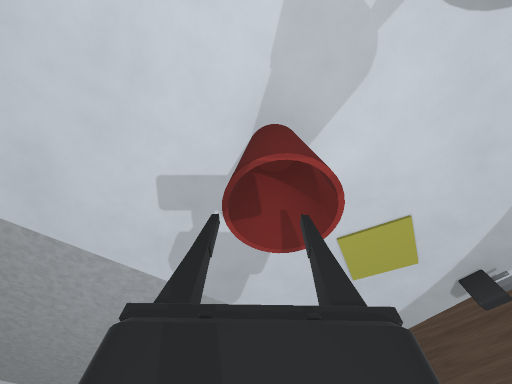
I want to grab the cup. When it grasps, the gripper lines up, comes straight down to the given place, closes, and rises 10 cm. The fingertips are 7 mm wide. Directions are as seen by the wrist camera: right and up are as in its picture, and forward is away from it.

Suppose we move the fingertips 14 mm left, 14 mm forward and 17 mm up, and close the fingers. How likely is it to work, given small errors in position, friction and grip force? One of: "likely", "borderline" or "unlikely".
likely
